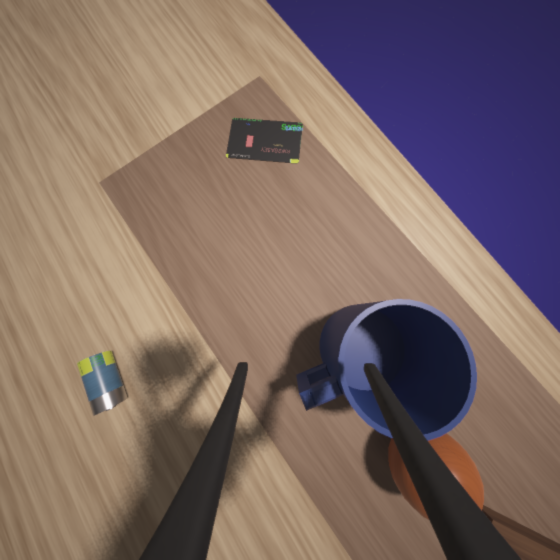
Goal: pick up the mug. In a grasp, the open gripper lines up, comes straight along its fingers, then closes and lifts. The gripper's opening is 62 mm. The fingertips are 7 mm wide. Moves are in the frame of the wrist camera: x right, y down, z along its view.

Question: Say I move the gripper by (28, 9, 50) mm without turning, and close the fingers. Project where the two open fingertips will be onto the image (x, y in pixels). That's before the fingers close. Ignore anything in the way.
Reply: (293, 350) and (373, 351)

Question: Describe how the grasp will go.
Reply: It's held firmly, and lifts cleanly.
